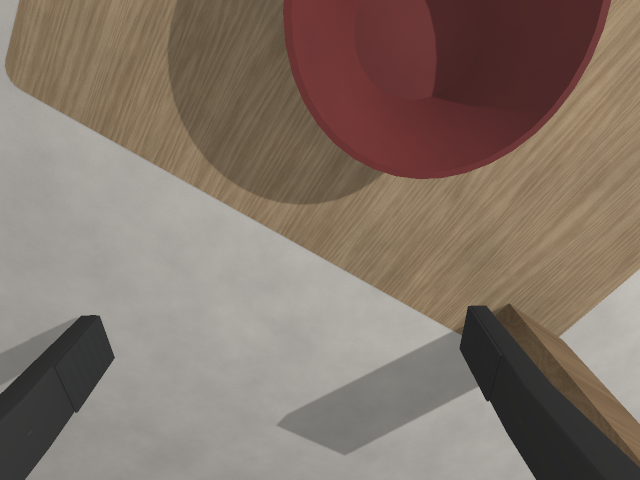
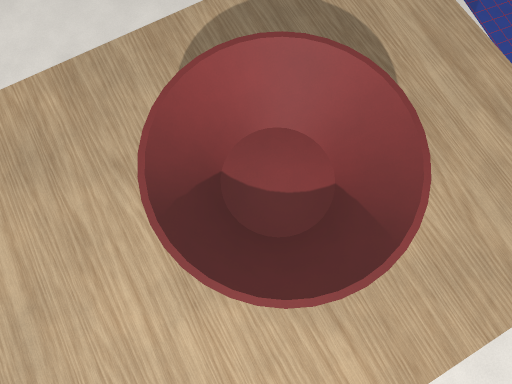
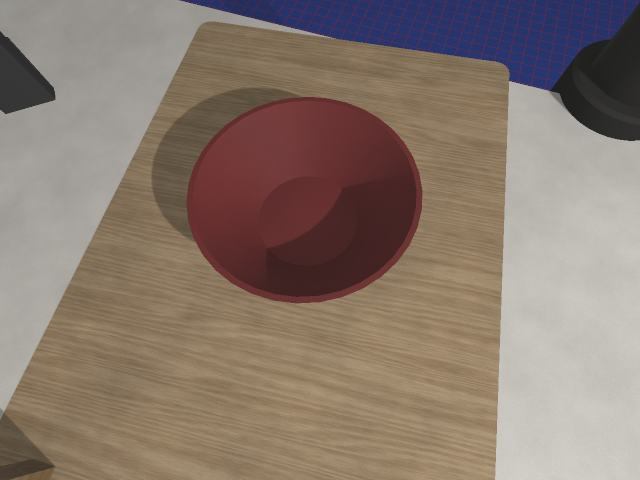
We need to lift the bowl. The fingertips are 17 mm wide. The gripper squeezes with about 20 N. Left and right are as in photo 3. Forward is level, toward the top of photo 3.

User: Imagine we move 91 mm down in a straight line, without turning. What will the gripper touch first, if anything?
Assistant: Nothing
